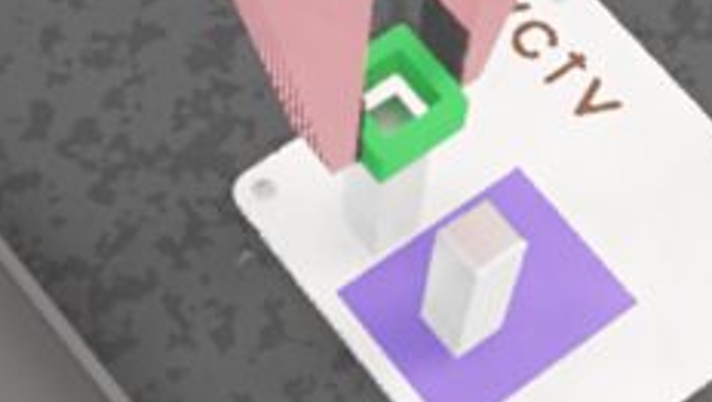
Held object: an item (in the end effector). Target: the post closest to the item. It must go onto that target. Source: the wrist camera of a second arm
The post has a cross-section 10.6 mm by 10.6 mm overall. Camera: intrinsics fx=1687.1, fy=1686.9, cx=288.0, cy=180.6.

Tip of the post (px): (390, 127)
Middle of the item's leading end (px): (390, 117)
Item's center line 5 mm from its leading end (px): (391, 103)
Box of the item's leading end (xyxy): [312, 49, 467, 186]
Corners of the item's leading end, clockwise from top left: (312, 106), (399, 49), (467, 127), (379, 186)
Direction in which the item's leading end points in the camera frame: [0.00, 0.43, 0.90]
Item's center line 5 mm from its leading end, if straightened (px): (391, 103)
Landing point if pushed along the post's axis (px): (389, 125)
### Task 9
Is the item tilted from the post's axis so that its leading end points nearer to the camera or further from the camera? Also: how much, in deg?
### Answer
0°
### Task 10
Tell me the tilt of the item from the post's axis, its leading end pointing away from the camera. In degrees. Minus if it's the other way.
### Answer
0
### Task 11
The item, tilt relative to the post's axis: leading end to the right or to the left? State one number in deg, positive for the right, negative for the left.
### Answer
0
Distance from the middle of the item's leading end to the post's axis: 0.5 mm
